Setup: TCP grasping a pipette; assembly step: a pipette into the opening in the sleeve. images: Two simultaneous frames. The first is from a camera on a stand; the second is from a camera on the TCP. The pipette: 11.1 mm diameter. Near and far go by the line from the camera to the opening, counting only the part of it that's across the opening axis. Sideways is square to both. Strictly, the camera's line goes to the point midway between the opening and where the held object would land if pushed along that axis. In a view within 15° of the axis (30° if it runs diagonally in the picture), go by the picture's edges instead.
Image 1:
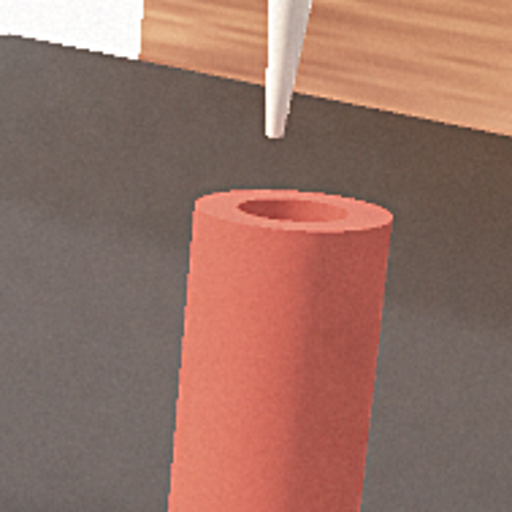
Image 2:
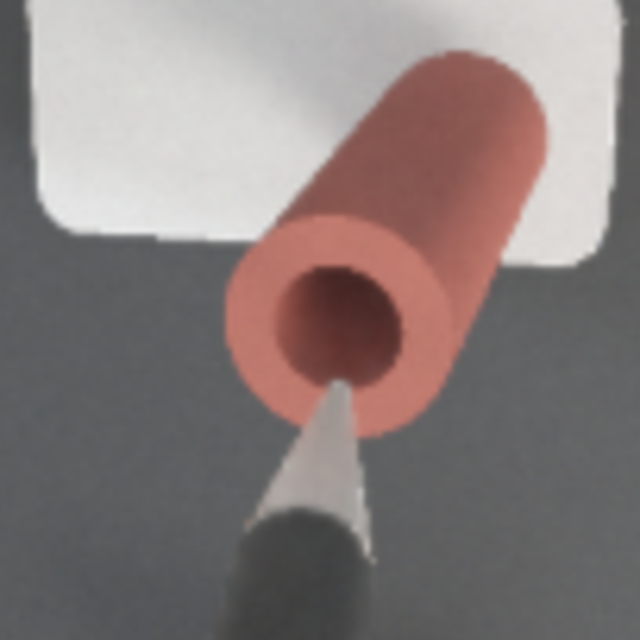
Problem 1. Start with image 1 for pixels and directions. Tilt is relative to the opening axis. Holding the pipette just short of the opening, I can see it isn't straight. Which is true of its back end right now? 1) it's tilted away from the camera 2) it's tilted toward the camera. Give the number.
2

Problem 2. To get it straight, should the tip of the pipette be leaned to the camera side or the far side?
Lean it 14.3° to the camera side.

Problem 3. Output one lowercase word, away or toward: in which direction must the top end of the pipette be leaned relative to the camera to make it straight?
away

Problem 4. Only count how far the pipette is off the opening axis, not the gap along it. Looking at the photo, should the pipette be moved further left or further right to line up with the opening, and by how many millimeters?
Further right, 3 mm
